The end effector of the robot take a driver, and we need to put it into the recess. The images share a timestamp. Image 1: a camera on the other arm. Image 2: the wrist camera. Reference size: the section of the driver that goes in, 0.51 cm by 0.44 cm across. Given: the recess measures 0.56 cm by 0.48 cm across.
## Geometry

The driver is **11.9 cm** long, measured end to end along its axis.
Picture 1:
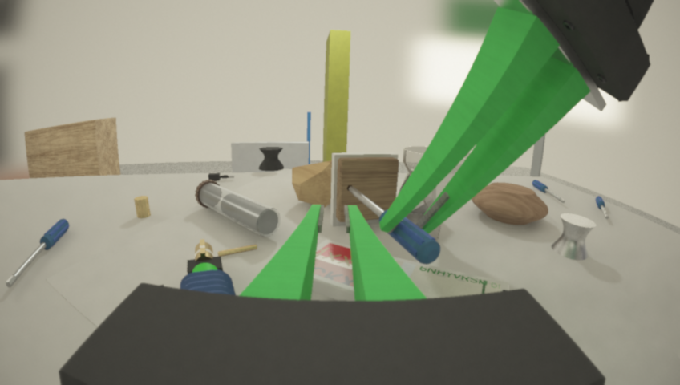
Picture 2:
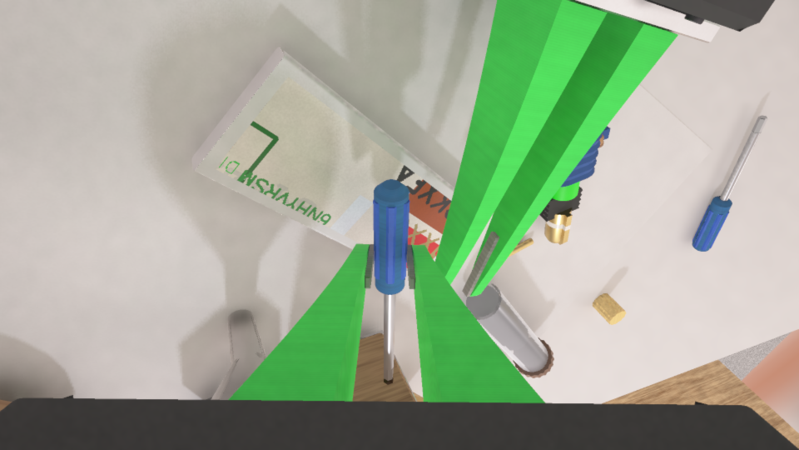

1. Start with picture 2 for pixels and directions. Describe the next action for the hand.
It's lined up and straight, so push it straight in.
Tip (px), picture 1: (351, 189)
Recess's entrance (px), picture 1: (349, 188)
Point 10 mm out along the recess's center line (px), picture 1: (353, 191)
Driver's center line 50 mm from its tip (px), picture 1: (375, 208)
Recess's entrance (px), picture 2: (388, 380)
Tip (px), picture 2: (388, 376)
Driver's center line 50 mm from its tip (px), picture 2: (389, 313)
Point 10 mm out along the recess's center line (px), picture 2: (388, 369)
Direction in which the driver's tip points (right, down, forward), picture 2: [-0.02, 0.76, 0.64]
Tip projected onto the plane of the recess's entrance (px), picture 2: (388, 380)
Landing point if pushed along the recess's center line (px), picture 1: (350, 188)
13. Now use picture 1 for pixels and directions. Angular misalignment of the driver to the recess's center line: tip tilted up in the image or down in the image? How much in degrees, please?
0°
